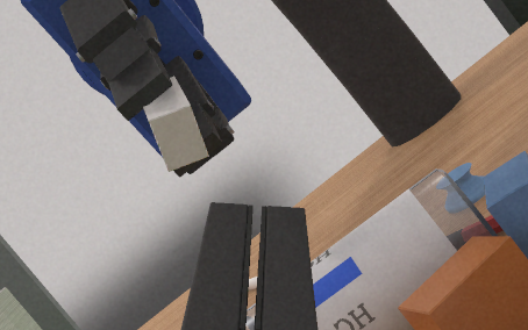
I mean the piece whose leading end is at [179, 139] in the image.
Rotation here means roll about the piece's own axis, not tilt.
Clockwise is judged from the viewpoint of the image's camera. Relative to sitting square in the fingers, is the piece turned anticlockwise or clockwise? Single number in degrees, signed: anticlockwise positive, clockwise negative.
-19

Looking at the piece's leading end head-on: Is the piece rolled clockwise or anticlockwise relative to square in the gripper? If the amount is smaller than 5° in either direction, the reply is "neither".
Clockwise

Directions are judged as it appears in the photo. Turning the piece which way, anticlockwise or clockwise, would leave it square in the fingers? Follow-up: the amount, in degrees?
Anticlockwise, 19°

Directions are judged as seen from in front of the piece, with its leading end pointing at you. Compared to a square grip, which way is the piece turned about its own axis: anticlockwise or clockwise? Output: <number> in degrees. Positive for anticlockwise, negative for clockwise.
-19
